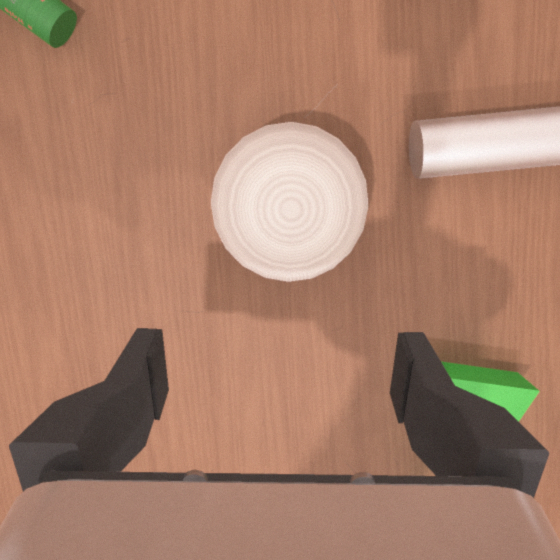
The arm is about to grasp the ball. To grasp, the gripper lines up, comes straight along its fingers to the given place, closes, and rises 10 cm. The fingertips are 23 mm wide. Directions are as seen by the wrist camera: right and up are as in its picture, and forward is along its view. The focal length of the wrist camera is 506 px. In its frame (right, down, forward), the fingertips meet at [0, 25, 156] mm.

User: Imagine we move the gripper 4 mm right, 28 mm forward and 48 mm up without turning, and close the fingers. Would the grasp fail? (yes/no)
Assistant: no
